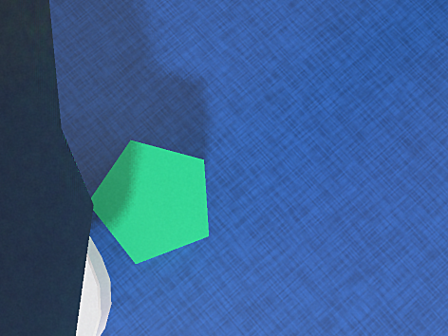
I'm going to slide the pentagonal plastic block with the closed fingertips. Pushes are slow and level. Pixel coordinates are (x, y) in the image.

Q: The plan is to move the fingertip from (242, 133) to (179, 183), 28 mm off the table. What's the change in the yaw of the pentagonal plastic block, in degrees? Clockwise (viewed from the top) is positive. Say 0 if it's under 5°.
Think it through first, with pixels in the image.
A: In the image, it goes mostly left.
The center of mass is at (153, 207).
The push's line passes through the center of mass.
Pushing left, through the center of mass, slides it with almost no turn.
Answer: 0
